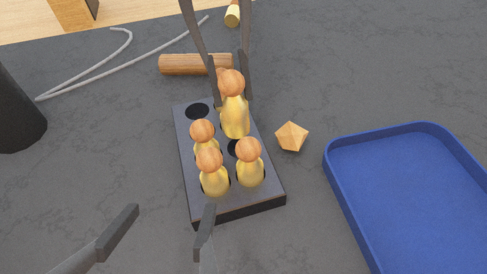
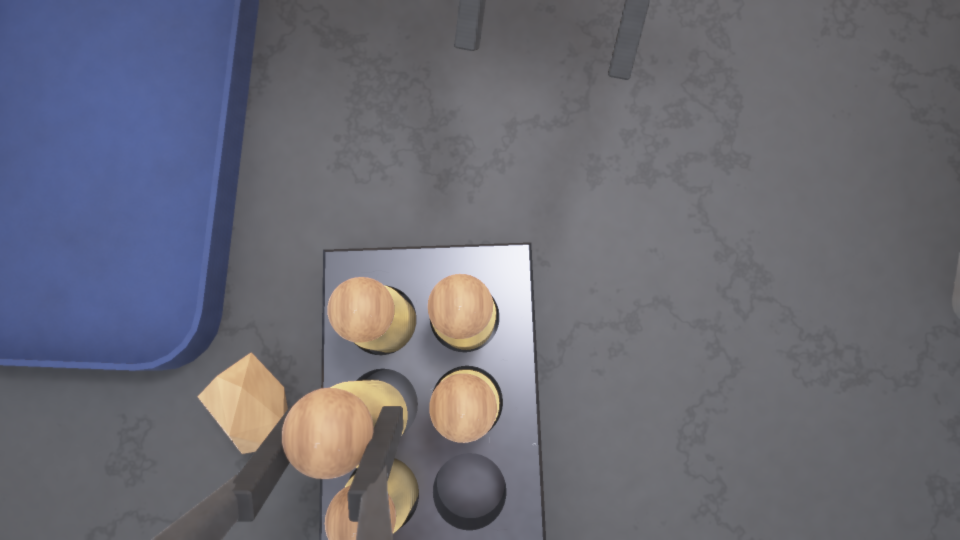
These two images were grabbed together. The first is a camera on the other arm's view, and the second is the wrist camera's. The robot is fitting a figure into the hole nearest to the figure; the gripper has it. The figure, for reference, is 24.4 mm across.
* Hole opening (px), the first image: [240, 147]
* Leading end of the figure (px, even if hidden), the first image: [237, 129]
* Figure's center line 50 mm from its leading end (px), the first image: [231, 88]
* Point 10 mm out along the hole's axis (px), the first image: [240, 140]
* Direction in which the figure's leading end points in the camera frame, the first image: [0.07, 0.65, 0.76]
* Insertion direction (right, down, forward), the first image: [0.07, 0.65, 0.76]
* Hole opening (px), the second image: [381, 405]
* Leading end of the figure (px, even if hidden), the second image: [372, 416]
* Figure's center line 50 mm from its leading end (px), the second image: [333, 430]
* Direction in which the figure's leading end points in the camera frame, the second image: [0.00, 0.17, 0.99]
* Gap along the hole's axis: 24 mm
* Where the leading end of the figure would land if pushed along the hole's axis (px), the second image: [384, 411]
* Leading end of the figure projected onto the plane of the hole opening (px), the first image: [239, 145]
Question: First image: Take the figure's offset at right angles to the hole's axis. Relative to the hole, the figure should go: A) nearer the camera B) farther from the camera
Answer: A
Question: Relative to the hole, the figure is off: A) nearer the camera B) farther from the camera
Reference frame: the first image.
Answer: B
